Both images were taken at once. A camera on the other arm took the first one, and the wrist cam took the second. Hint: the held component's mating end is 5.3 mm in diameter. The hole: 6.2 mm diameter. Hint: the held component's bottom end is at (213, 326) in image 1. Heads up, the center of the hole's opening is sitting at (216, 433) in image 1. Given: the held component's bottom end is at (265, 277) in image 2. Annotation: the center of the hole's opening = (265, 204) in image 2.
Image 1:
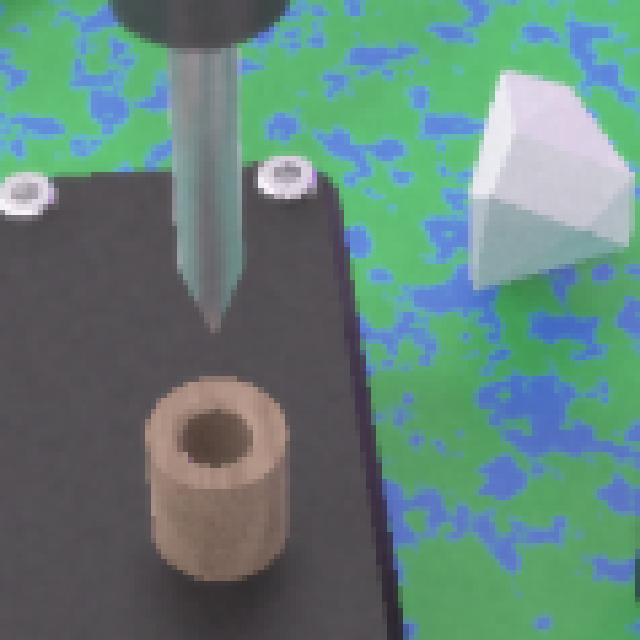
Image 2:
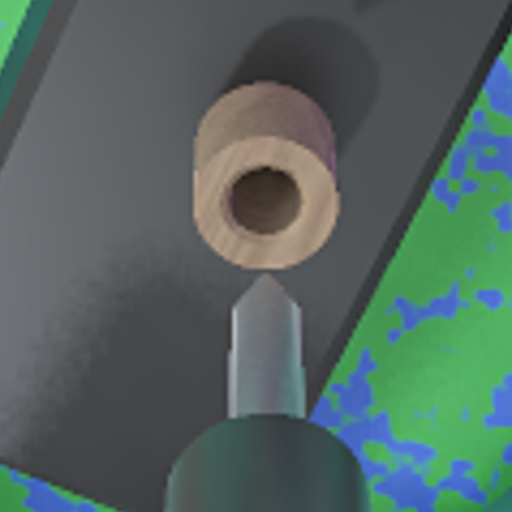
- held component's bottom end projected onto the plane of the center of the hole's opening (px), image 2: (265, 208)
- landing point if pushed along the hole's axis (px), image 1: (218, 436)

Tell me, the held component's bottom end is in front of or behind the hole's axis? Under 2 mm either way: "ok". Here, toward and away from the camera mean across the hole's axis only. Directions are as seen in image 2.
ok
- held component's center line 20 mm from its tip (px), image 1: (206, 156)
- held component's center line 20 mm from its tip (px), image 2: (266, 388)
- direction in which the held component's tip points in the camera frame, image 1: [0.05, 0.72, 0.69]
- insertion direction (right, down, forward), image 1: [0.05, 0.72, 0.69]
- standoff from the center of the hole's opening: 14.4 mm
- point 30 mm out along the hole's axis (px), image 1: (206, 193)
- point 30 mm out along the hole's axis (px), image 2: (266, 357)

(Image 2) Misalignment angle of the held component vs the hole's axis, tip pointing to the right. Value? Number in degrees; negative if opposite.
0
